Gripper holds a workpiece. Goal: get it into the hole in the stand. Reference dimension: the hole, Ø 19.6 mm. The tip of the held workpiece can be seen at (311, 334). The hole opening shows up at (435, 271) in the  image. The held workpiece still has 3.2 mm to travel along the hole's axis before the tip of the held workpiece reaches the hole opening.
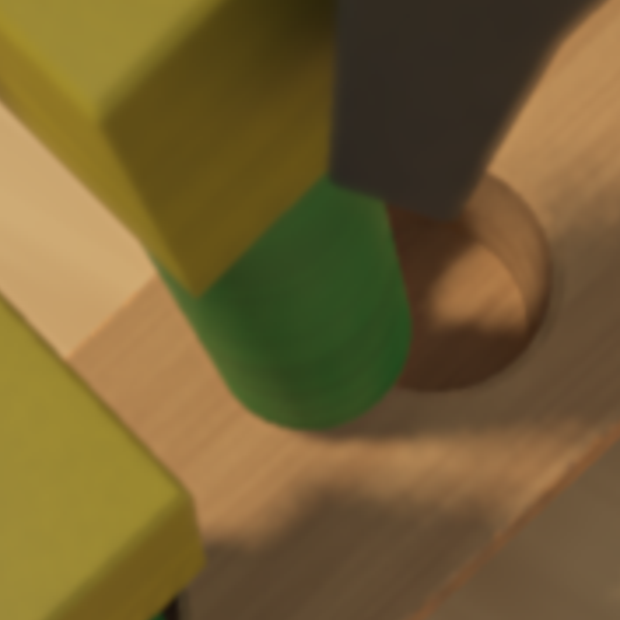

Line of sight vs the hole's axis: 20°
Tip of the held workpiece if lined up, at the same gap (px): (438, 258)
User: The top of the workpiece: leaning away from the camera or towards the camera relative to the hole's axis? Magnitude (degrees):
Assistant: 0°
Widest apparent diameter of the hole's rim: 239 px
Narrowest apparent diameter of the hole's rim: 233 px
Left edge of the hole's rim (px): (317, 251)
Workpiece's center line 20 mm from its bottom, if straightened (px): (318, 245)
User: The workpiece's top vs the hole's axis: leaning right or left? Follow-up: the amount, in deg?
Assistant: 10° left
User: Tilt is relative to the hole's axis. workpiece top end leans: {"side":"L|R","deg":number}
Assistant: {"side":"L","deg":10}
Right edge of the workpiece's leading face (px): (409, 345)
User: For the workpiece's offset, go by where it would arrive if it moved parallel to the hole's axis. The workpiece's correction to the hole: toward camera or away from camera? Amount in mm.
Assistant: Away from camera, 7.8 mm.
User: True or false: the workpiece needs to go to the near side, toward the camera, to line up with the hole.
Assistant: False
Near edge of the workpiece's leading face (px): (293, 430)
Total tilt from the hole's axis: 10°
